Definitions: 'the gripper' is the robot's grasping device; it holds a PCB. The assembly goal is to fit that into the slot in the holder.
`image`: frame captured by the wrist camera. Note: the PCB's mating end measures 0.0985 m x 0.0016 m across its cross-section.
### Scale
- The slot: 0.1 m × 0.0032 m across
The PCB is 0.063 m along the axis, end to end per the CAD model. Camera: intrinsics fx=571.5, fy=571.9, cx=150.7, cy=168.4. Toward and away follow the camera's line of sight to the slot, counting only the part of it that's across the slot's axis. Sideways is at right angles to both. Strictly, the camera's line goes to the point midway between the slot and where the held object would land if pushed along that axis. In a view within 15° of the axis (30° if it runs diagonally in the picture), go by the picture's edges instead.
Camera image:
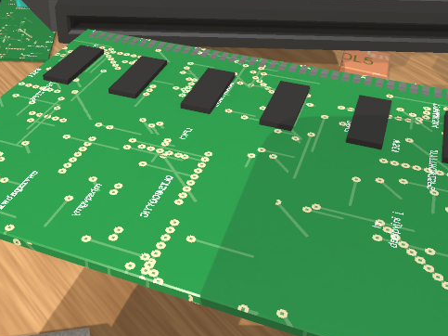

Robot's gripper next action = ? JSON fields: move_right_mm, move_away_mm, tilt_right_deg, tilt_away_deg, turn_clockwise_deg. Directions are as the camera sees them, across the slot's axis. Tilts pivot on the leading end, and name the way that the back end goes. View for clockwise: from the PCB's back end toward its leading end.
{"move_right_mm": -0.6, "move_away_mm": 0.3, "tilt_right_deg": 18, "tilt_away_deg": 10, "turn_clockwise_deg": 1}
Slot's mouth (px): (292, 29)
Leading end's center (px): (309, 69)
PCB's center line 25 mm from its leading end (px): (278, 134)
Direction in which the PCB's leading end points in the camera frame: [0.40, -0.55, 0.73]
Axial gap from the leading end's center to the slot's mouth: 19.4 mm
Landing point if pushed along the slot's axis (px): (294, 27)
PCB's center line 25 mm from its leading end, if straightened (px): (334, 143)
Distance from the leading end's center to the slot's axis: 0.6 mm
